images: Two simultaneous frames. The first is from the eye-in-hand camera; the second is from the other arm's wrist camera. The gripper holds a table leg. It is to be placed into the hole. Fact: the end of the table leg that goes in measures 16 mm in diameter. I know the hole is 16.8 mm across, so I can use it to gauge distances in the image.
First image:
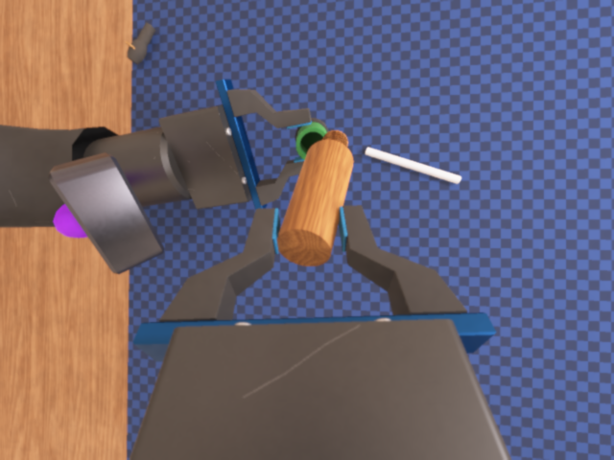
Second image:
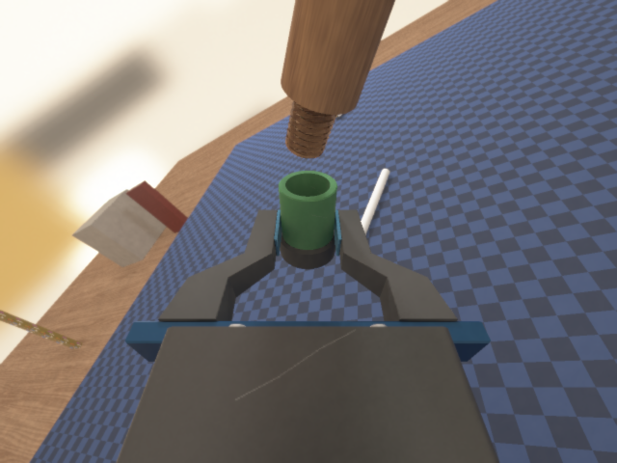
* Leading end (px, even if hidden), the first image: (335, 142)
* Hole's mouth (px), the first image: (312, 145)
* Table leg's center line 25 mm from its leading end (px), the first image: (328, 164)
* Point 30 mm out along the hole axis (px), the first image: (313, 157)
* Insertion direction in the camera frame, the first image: [0.01, -0.48, 0.87]
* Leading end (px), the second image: (304, 145)
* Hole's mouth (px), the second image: (307, 184)
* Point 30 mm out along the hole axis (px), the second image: (307, 96)
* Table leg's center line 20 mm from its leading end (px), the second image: (318, 97)
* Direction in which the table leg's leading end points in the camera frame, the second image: [-0.23, 0.55, 0.80]
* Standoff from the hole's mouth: 0.0090 m
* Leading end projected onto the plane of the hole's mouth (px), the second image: (304, 166)
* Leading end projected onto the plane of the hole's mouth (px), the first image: (334, 139)

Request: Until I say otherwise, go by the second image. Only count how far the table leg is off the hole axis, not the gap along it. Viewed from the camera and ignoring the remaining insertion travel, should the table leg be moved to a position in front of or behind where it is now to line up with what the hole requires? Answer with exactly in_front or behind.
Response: in_front

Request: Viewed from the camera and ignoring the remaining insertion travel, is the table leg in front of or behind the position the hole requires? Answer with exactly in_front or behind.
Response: behind

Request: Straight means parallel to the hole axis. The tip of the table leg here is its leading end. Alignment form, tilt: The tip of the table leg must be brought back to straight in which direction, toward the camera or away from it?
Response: The tip must be brought back 15.5° toward the camera.

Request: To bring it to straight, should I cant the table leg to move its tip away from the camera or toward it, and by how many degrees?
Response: Tip toward the camera, 15.5°

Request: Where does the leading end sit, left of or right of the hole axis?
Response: Left

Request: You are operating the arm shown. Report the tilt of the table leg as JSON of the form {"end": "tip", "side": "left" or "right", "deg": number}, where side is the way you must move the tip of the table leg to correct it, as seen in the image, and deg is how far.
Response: {"end": "tip", "side": "right", "deg": 13.2}

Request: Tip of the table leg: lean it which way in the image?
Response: Right

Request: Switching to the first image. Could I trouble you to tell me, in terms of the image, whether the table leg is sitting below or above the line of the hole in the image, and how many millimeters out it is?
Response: Above, 3.8 mm

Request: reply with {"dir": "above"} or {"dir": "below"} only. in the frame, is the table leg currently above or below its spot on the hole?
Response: {"dir": "above"}
